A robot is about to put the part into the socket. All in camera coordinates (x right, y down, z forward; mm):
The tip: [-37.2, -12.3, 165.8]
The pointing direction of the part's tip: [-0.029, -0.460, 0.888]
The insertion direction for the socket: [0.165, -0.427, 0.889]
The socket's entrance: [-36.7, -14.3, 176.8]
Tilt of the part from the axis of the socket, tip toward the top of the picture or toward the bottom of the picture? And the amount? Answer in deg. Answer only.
Up, 2 degrees

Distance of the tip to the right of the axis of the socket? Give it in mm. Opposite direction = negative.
+1.3

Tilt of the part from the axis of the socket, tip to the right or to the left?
Left

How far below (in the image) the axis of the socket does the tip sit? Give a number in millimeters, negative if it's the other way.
-2.9
